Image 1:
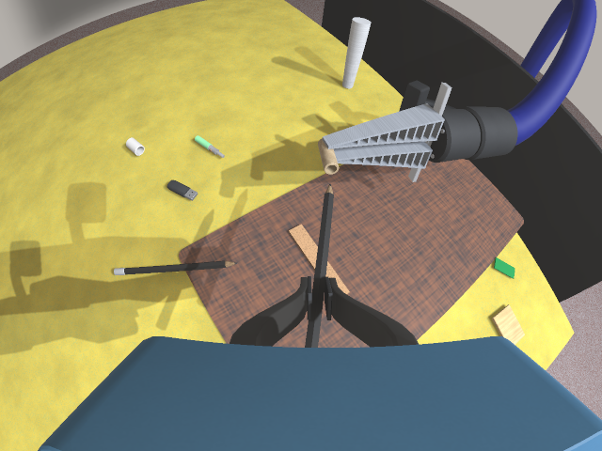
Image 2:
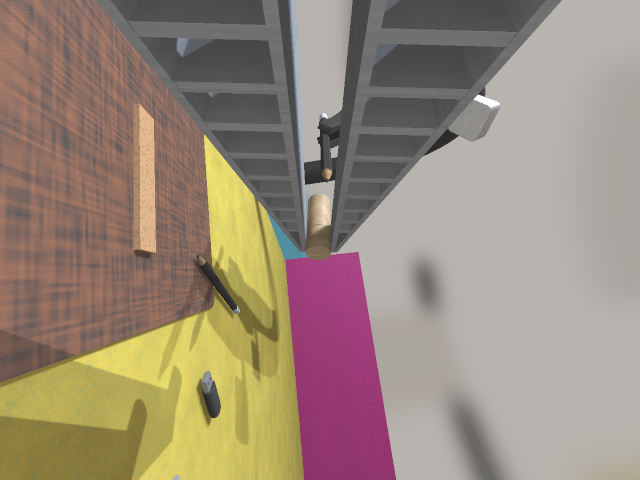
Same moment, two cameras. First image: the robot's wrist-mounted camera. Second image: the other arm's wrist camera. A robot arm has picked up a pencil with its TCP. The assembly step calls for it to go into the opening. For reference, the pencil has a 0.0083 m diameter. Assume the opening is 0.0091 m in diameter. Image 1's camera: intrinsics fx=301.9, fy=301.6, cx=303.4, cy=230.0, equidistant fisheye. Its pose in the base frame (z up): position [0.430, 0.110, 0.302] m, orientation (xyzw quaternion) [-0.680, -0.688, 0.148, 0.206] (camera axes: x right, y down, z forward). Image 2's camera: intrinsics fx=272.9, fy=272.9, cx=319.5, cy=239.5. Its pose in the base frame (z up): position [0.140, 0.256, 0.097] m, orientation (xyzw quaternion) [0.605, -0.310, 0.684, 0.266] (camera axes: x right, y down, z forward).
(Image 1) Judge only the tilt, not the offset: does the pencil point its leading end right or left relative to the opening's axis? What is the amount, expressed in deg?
Right, 13.6°
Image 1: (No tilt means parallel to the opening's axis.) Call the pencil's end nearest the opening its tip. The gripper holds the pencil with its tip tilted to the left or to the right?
The tip is tilted to the right.
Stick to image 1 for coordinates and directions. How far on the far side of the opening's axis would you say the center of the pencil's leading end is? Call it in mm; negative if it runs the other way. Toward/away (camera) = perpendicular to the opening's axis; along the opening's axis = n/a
-6.7
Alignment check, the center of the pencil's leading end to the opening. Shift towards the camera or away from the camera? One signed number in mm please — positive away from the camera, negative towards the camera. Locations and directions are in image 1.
6.7
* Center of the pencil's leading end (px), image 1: [330, 183]
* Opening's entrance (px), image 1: [331, 169]
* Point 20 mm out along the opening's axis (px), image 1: [335, 185]
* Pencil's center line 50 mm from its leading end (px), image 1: [324, 235]
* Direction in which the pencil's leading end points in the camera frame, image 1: [0.13, -0.80, 0.59]
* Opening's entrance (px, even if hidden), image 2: [319, 201]
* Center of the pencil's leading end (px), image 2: [327, 182]
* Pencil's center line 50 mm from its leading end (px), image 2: [325, 152]
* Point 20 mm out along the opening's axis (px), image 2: [319, 178]
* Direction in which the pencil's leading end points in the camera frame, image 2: [0.01, 0.64, -0.77]
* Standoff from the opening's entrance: 23.1 mm
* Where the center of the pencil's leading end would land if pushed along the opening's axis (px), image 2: [327, 208]
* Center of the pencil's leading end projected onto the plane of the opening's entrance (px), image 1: [325, 164]
